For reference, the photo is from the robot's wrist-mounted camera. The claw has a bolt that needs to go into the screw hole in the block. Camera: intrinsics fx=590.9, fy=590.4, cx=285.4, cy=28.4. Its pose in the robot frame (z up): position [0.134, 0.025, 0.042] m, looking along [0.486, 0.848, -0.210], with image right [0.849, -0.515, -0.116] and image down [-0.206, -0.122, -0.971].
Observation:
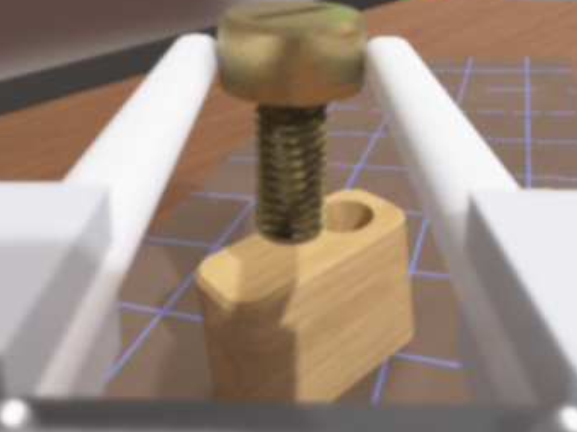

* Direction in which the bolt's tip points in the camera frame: [-0.01, 0.98, 0.22]
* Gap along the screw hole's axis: 16 mm
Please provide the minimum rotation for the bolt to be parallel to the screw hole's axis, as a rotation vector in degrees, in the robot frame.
[-4, -6, 0]
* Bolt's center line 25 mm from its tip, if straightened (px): [279, 143]
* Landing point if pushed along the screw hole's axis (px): [296, 278]
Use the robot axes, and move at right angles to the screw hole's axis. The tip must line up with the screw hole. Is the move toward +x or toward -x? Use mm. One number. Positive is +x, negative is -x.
+30
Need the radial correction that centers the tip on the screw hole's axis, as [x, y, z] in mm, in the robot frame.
[29.9, 17.8, 0.0]
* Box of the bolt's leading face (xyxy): [257, 210, 322, 245]
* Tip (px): [289, 226]
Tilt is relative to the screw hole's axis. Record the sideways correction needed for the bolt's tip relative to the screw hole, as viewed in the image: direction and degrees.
Right, 7°
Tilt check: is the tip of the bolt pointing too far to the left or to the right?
left
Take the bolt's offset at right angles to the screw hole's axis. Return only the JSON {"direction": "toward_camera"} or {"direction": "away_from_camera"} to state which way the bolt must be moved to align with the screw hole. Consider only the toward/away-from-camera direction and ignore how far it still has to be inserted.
{"direction": "away_from_camera"}
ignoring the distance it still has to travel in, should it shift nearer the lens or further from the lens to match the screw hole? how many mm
further from the lens, 31 mm
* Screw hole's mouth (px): [343, 215]
